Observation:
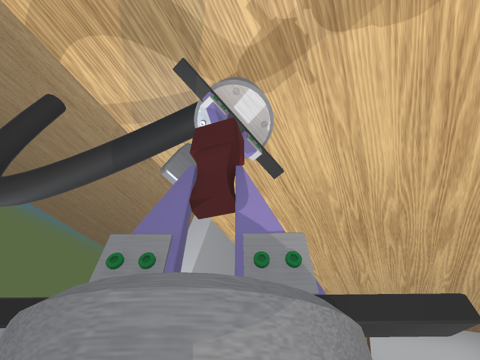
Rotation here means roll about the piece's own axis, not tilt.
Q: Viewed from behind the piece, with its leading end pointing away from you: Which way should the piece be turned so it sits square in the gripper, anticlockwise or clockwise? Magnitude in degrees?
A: clockwise, 18 degrees
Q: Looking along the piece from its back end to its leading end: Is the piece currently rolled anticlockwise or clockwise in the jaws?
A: anticlockwise
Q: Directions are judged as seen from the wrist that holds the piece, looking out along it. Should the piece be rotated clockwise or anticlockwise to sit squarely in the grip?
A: clockwise
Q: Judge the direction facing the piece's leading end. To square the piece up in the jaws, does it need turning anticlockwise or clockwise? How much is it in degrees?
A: anticlockwise, 18 degrees
